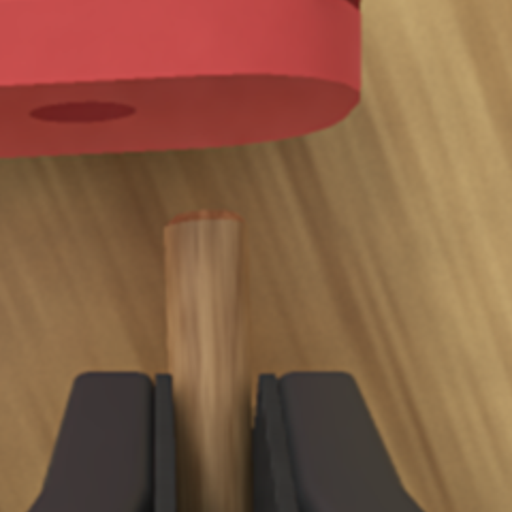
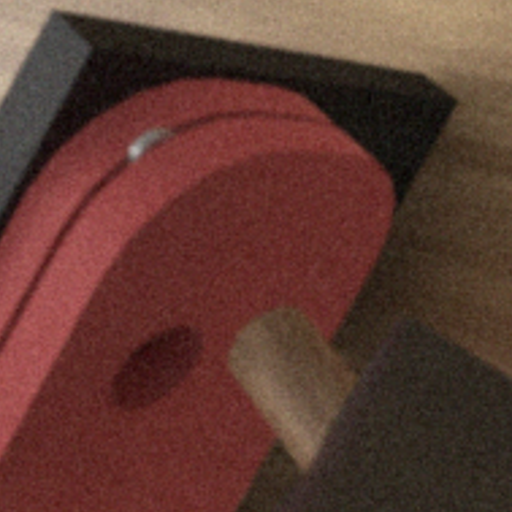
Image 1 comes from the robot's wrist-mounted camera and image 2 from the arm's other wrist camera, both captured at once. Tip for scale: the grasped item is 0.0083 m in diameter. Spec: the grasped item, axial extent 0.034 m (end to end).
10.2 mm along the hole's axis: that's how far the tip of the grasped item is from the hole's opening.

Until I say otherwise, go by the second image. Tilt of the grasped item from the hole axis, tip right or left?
right

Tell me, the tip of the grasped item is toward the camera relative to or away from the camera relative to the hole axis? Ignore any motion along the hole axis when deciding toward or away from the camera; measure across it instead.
toward

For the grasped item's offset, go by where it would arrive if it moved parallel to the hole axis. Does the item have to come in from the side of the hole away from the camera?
No

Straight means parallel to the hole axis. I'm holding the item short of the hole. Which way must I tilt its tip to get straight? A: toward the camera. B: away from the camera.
A

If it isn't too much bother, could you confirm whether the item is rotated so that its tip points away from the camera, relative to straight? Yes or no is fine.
Yes
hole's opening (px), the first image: [82, 112]
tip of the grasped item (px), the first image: [206, 215]
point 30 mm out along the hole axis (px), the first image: [99, 419]
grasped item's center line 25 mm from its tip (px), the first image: [212, 468]
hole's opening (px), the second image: [158, 367]
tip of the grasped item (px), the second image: [262, 334]
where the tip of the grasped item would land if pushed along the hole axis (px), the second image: [207, 274]
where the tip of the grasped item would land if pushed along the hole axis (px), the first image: [202, 105]

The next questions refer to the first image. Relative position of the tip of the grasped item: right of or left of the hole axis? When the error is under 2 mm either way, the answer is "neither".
right

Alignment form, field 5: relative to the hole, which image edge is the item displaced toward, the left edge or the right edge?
Right edge
